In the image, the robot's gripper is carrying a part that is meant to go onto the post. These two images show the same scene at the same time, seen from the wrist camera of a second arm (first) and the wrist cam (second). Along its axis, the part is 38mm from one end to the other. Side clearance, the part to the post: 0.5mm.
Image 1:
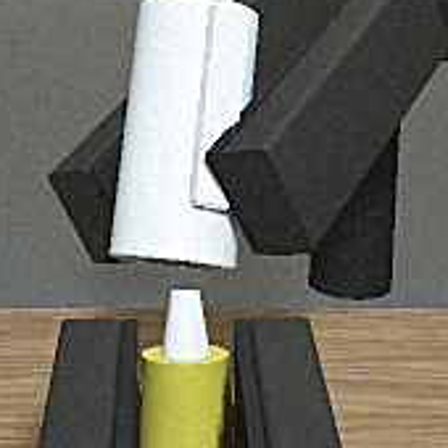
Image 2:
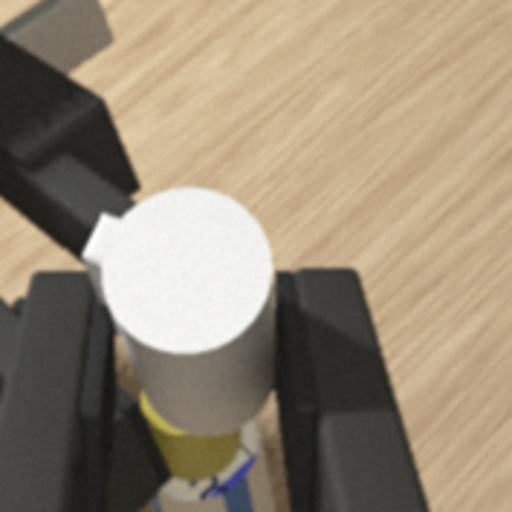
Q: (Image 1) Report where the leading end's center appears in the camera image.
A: (171, 263)

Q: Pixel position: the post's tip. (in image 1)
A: (185, 292)

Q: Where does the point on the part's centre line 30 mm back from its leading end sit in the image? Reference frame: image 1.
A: (193, 61)

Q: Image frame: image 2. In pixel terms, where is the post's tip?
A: (175, 361)

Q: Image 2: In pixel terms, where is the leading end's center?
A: (207, 365)

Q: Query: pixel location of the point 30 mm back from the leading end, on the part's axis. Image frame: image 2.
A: (191, 290)

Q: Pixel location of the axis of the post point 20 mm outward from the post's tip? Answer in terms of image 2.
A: (154, 279)

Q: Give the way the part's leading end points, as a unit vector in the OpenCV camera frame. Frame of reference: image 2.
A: [0.07, 0.55, 0.84]

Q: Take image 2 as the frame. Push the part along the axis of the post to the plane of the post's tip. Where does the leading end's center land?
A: (210, 377)

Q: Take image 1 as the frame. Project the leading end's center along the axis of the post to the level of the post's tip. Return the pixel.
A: (171, 286)

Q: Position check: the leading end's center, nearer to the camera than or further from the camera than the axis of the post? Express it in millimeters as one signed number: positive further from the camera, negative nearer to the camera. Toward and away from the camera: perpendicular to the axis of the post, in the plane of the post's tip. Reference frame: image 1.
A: 5.1

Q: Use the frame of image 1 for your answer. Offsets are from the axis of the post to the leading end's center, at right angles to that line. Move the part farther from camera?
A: No

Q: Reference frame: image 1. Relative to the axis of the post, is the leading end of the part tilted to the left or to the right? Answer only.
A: Left

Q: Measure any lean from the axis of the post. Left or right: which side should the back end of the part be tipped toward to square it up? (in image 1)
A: Left

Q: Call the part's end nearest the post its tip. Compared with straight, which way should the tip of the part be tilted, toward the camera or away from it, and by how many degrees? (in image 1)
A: Away from the camera, 13°
